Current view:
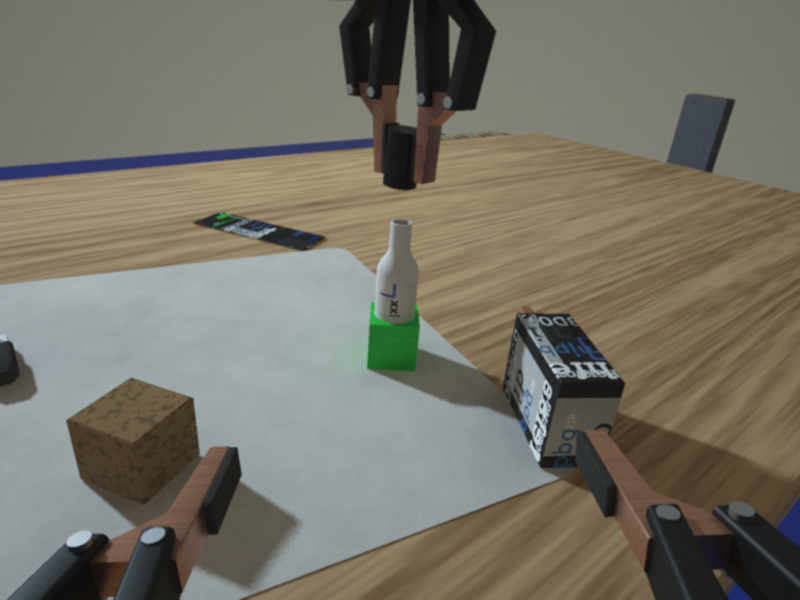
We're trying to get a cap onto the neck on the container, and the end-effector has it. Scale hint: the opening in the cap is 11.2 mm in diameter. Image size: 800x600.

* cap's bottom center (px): (399, 184)
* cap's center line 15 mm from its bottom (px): (403, 153)
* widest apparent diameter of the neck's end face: 21 px
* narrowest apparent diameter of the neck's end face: 7 px
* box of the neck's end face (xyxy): [391, 218, 412, 225]
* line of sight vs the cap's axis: 73 deg
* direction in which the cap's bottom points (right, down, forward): [-0.12, 0.86, 0.49]

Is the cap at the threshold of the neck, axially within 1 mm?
no
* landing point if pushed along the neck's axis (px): (397, 213)
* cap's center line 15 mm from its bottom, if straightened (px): (401, 153)

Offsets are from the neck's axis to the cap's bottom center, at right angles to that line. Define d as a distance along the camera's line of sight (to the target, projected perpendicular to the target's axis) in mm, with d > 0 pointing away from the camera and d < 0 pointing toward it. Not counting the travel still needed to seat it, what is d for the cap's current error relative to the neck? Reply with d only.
12.9

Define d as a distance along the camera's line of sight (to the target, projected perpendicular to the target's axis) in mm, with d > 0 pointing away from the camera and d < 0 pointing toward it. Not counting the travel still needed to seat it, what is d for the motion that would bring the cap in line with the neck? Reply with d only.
-12.9

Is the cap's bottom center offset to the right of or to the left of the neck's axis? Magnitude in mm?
2.3 mm left
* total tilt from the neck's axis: 4 deg
